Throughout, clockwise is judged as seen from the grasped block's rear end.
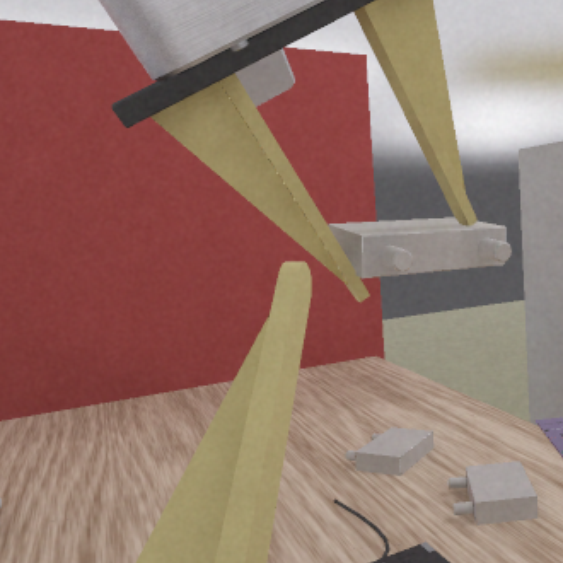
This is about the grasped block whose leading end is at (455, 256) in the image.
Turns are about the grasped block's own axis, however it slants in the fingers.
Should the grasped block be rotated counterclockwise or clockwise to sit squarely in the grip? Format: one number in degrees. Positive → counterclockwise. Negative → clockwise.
-29.9
